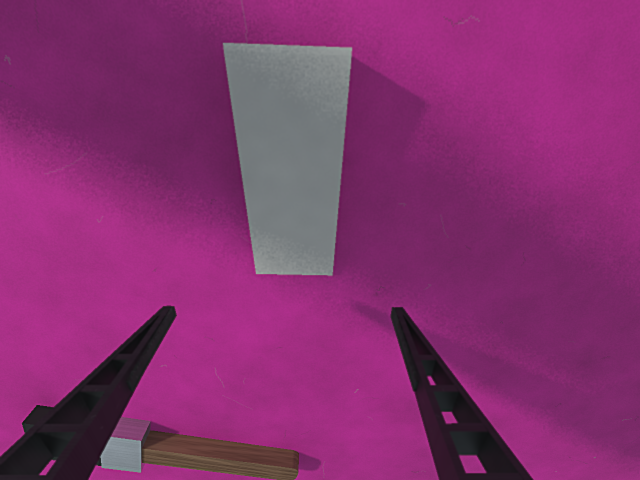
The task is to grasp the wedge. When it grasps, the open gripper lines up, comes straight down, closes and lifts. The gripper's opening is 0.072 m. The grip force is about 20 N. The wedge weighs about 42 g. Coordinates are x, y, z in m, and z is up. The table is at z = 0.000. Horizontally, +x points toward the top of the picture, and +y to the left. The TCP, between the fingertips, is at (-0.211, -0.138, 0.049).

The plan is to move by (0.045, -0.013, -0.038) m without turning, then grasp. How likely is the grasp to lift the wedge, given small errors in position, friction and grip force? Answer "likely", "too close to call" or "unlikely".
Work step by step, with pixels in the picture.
Open fingertips: (225, 148) and (417, 151)
Their height above the table: 0.011 m
Way in: clear.
The fingers overlap it by 0.006 m from their tips.
Width at the pads: 0.037 m
Once gripped, the pads press on it head-on.
Weight: about 42 g
Center of mass: (292, 154), 0.003 m horizontally from the middle of where it's gripped
The pads can hold that.
Answer: likely

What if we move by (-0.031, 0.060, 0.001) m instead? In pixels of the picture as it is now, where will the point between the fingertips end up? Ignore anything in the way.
(128, 376)

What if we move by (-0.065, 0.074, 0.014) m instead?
(100, 465)

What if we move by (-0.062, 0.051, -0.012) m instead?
(182, 398)

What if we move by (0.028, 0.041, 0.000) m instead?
(138, 239)

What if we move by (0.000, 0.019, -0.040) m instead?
(250, 251)

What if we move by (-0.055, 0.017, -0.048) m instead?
(265, 330)

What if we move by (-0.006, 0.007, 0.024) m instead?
(253, 384)

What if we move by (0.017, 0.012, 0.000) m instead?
(243, 268)
